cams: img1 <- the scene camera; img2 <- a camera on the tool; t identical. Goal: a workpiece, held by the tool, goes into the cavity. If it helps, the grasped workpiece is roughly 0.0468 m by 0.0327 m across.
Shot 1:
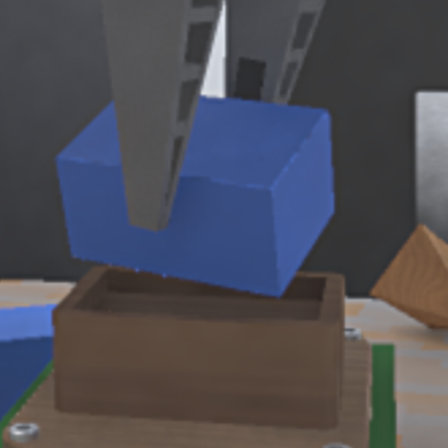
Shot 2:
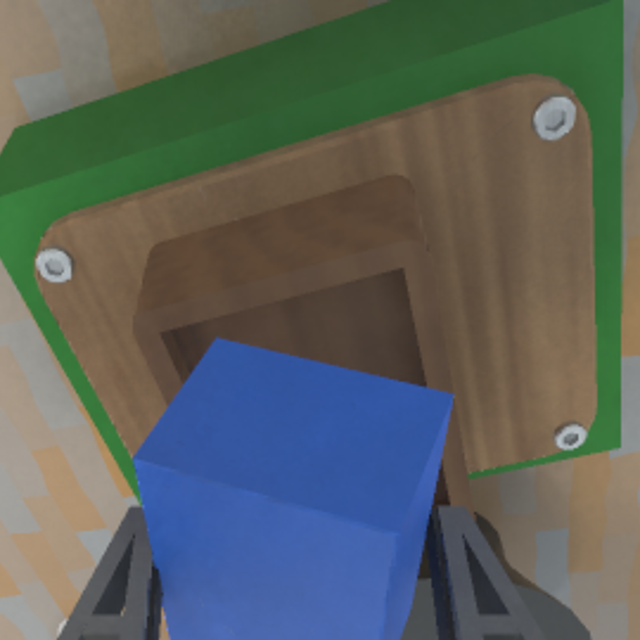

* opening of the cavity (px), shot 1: x=203, y=292
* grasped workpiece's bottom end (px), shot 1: x=203, y=235
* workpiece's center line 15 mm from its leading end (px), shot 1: x=197, y=174
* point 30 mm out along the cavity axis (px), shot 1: x=202, y=154
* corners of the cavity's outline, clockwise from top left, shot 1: x=107, y=269, x=327, y=277, x=318, y=320, x=70, y=309
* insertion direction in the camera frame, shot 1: [0.03, 0.99, 0.11]
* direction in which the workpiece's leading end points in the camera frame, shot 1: [0.14, 0.88, 0.45]
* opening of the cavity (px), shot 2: x=320, y=435
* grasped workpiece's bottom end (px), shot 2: x=325, y=486
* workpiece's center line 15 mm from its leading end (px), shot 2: x=290, y=558
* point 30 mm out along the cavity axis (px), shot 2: x=327, y=572
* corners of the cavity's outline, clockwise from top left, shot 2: x=159, y=332, x=403, y=267, x=453, y=519, x=261, y=557
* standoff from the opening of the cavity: 12.6 mm
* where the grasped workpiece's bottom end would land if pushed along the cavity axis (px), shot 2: x=322, y=434
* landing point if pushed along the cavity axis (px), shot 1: x=204, y=292
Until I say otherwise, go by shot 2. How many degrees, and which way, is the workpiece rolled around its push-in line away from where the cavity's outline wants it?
17° clockwise.
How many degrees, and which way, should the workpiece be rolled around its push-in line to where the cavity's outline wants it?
17° counterclockwise.
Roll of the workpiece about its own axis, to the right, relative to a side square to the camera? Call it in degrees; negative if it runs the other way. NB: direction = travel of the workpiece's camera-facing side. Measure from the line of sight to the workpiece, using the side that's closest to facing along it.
-16
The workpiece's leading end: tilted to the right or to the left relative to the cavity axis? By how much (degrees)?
21° right
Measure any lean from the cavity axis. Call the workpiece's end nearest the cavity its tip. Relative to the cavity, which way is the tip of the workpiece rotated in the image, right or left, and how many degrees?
Right, 21 degrees
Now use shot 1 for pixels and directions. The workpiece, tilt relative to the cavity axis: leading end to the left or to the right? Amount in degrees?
5° right
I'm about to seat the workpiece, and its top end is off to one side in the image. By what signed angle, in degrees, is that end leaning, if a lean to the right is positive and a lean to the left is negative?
-5°
